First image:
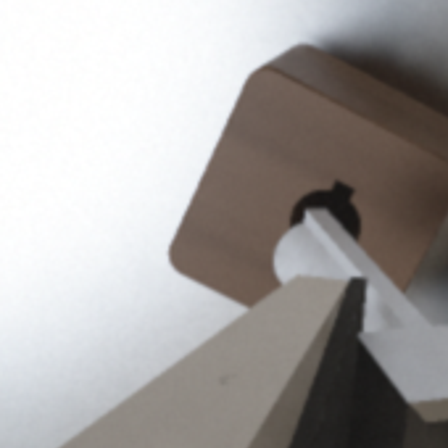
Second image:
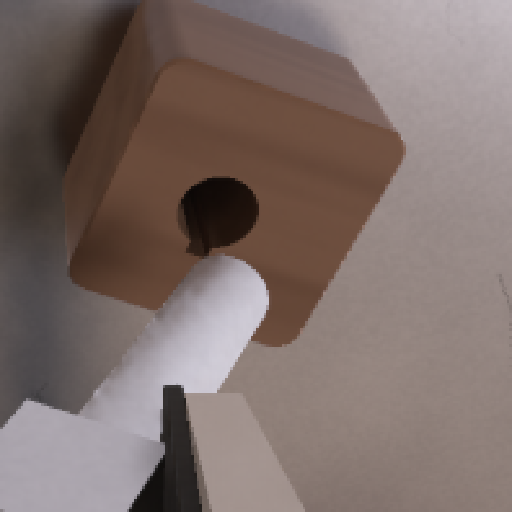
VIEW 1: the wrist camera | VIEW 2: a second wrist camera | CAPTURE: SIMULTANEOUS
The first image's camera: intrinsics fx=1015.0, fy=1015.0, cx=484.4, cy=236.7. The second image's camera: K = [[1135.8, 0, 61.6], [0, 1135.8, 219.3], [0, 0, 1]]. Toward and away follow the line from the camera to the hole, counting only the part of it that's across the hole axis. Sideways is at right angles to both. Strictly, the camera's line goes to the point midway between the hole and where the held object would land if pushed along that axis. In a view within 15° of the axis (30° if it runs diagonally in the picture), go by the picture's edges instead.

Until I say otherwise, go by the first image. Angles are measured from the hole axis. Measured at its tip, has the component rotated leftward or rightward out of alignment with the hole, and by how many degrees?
Leftward, 26°
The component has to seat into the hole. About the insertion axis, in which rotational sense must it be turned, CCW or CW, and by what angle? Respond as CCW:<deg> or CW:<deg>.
CW:21
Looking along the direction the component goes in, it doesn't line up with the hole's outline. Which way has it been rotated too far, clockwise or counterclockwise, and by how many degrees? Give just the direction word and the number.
counterclockwise 21
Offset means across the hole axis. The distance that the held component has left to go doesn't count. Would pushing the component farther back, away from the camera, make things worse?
No
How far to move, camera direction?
1.1 mm away from the camera.
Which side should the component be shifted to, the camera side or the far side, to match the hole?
The far side, 1.1 mm.
